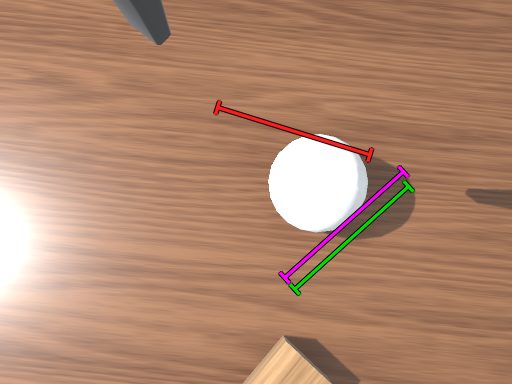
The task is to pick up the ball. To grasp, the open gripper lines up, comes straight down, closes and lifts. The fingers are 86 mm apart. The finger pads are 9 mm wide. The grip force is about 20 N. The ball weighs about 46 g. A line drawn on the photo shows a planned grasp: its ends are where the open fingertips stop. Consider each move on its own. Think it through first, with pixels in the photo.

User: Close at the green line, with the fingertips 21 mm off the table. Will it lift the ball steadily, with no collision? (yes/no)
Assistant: Open fingertips: [294, 289] and [408, 186]
Way in: clear.
Between the pads: nothing. They close 3 mm to the side of it.
Answer: no

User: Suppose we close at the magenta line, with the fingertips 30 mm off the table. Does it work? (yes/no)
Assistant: Open fingertips: [284, 277] and [403, 171]
Way in: clear.
The fingers overlap it by 12 mm from their tips.
They meet a corner or a slope.
That's too steep for friction to hold.
Answer: no
